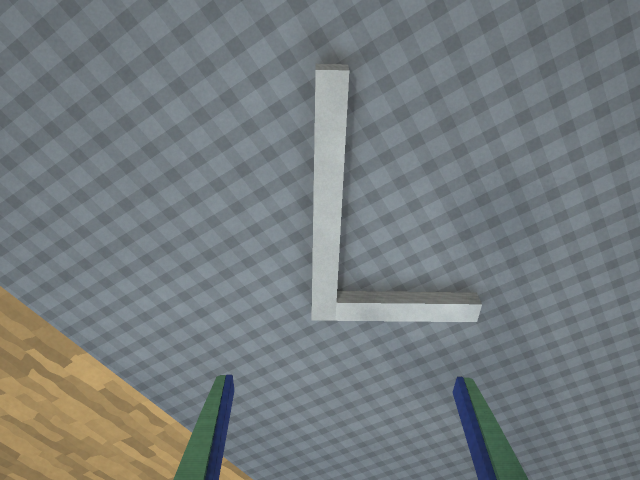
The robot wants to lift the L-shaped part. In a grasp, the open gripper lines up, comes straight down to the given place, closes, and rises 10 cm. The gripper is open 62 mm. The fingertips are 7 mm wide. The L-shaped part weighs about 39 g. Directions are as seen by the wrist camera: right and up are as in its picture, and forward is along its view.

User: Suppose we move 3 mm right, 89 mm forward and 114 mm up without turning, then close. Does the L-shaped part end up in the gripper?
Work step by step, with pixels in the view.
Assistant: Open fingertips: (276, 82) and (407, 85)
Their height above the table: 7 mm
Way in: clear.
The fingers overlap it by 5 mm from their tips.
Width at the pads: 15 mm
Once gripped, the pads press on it head-on.
Weight: about 39 g
Center of mass: (359, 250), 99 mm horizontally from the middle of where it's gripped
The pads can hold that.
Answer: Yes

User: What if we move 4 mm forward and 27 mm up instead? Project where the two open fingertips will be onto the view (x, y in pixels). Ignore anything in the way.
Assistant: (236, 282) and (450, 285)

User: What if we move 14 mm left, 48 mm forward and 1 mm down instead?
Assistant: (220, 346) and (381, 347)

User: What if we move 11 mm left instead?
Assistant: (196, 381) and (416, 383)
